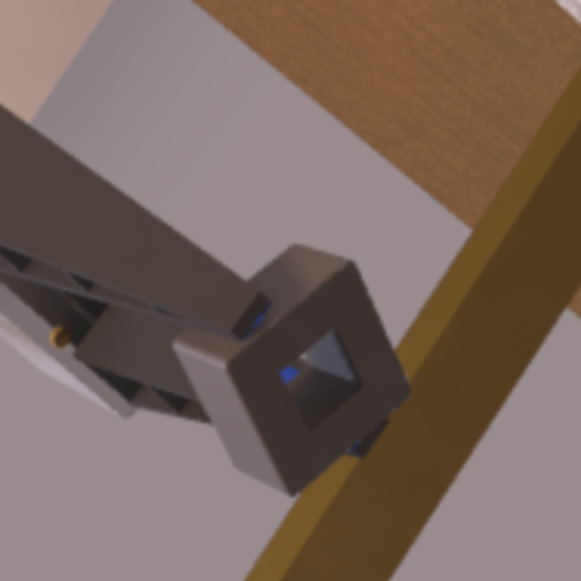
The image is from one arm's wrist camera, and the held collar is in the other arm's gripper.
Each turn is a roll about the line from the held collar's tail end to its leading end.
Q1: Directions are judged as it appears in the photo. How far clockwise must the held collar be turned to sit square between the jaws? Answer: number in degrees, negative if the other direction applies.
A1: -19
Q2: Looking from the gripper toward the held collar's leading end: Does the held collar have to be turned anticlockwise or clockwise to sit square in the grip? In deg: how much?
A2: Clockwise, 19 degrees
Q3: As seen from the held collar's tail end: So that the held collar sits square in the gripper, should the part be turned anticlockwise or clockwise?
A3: Clockwise
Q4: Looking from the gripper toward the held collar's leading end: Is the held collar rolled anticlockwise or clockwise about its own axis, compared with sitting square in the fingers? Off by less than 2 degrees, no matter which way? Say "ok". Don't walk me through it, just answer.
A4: Anticlockwise
